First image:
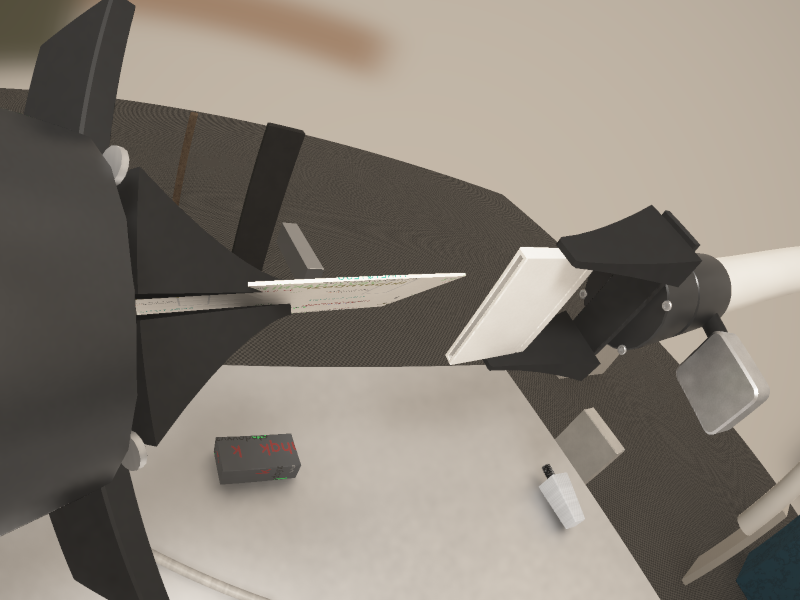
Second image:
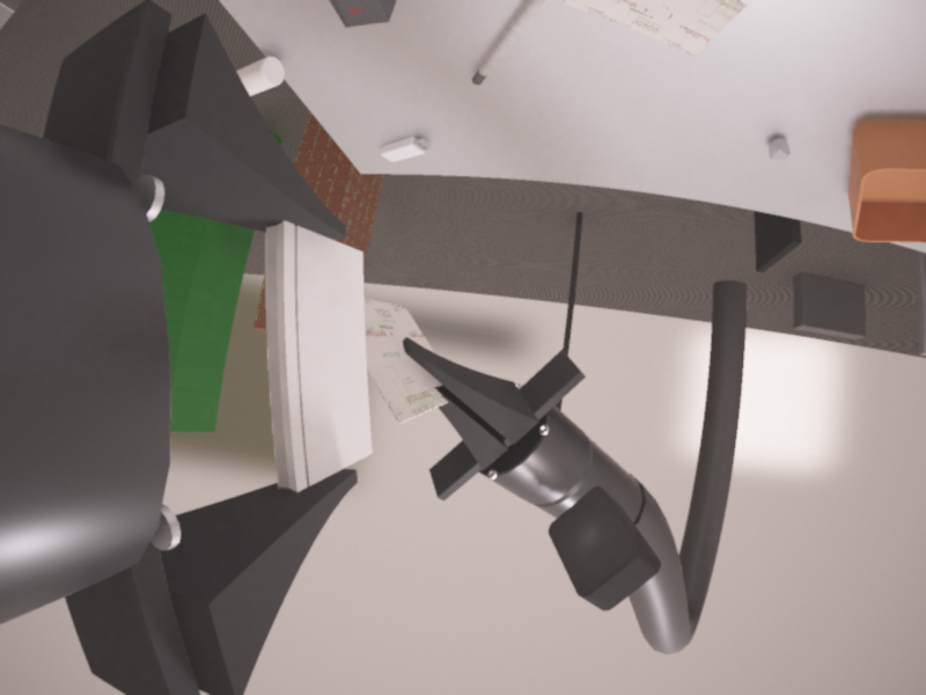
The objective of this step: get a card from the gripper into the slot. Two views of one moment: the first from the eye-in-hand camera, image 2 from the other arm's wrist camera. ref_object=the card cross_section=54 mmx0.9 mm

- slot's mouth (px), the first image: (481, 313)
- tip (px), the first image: (416, 292)
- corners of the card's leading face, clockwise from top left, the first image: (383, 303), (462, 273), (463, 276), (383, 305)
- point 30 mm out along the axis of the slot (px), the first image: (405, 320)
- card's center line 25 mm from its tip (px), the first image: (345, 296)
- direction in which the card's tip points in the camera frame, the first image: [0.88, -0.06, 0.48]
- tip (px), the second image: (357, 354)
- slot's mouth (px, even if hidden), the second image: (358, 353)
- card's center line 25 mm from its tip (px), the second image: (386, 353)
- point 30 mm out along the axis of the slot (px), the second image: (396, 351)
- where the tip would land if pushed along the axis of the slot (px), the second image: (326, 356)
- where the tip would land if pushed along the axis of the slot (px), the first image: (468, 289)
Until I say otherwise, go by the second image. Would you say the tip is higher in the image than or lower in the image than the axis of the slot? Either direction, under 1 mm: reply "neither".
neither
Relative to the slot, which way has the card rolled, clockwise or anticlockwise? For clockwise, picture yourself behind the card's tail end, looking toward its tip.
clockwise
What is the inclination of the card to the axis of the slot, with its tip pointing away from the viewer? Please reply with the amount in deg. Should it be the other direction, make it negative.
0
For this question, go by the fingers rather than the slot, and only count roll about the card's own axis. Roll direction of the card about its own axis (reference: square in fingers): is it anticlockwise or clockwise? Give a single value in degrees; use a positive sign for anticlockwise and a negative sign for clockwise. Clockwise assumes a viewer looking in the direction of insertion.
+9
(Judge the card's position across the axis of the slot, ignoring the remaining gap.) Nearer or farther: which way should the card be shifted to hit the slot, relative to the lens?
Nearer
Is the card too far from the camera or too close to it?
Too far from the camera, by 10.7 mm.
